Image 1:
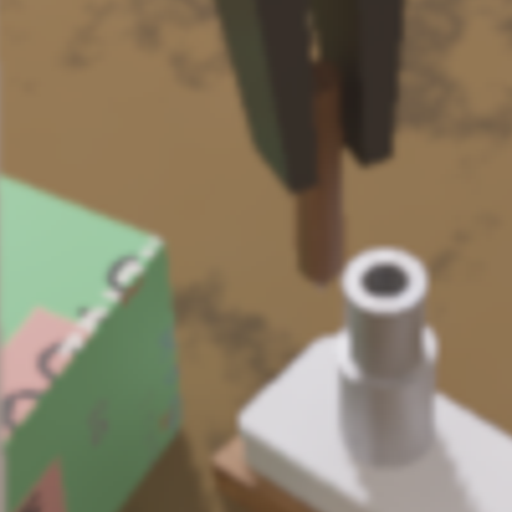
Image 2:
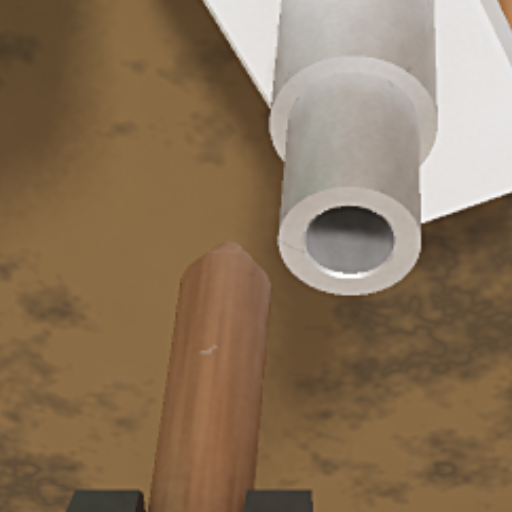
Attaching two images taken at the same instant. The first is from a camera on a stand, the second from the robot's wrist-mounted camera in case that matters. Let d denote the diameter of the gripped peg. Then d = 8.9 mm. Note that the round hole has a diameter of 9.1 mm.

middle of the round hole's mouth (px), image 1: (385, 280)
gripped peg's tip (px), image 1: (321, 283)
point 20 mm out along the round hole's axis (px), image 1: (383, 204)
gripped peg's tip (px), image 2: (230, 251)
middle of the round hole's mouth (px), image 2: (349, 242)
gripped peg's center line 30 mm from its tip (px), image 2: (203, 483)
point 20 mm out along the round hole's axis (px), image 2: (344, 385)
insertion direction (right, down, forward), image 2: [0.04, -0.72, 0.69]
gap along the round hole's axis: 3.5 mm
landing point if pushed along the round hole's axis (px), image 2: (232, 228)
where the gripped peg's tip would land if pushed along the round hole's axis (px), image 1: (322, 295)
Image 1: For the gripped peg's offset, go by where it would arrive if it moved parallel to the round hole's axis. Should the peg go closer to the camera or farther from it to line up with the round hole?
Farther
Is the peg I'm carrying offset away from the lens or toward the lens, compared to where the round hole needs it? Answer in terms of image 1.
It's offset toward the lens.
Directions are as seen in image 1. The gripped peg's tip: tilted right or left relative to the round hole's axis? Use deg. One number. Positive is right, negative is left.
0
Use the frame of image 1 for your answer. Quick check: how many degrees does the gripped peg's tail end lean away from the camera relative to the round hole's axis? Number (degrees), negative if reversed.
0
